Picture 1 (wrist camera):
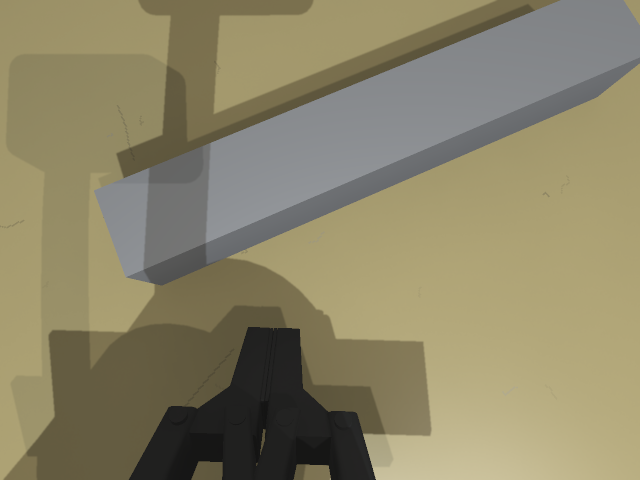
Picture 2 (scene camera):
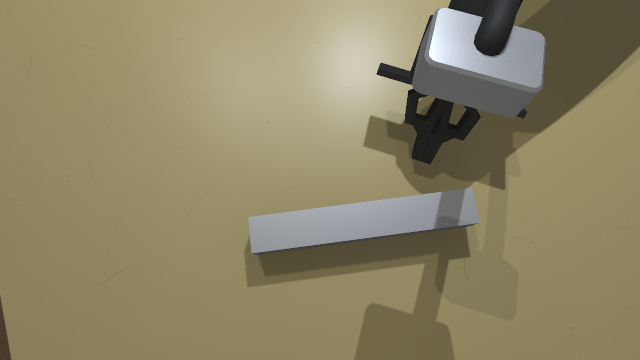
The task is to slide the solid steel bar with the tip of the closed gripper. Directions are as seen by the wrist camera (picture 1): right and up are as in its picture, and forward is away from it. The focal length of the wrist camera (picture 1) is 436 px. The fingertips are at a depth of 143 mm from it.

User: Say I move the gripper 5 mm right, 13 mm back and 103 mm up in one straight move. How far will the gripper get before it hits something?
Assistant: About 33 mm

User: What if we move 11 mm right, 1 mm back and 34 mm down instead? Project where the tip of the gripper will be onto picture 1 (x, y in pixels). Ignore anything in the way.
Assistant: (307, 447)

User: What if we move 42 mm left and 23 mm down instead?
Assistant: (147, 414)

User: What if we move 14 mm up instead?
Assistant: (274, 300)
